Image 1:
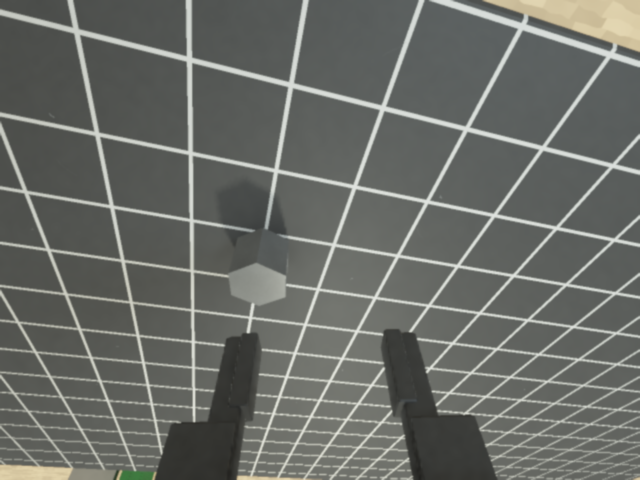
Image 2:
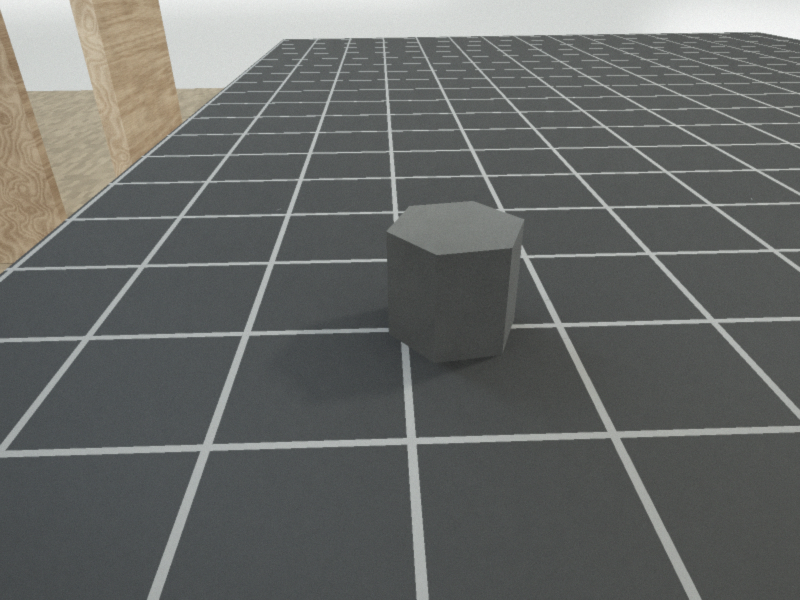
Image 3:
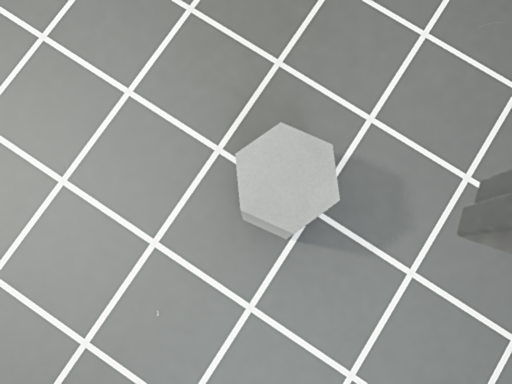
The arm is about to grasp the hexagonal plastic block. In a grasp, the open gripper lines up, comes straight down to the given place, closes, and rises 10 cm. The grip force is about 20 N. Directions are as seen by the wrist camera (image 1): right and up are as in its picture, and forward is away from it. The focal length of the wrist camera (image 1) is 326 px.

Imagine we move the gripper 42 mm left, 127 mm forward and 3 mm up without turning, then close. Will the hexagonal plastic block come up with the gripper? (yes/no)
no
